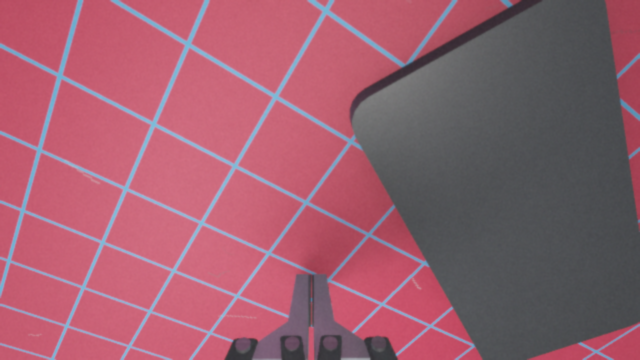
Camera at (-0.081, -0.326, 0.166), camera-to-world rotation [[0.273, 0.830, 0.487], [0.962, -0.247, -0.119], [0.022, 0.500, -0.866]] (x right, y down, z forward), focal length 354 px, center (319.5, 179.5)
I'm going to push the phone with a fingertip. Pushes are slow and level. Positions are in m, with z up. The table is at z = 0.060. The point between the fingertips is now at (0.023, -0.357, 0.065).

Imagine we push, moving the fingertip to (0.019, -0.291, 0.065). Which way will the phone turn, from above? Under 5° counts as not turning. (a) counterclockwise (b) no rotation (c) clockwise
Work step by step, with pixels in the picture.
The push goes from (311, 285) to (476, 242).
In the picture, it goes mostly right.
The center of mass is at (520, 228).
The push's line passes through the center of mass.
Pushing right, through the center of mass, slides it with almost no turn.
Answer: b
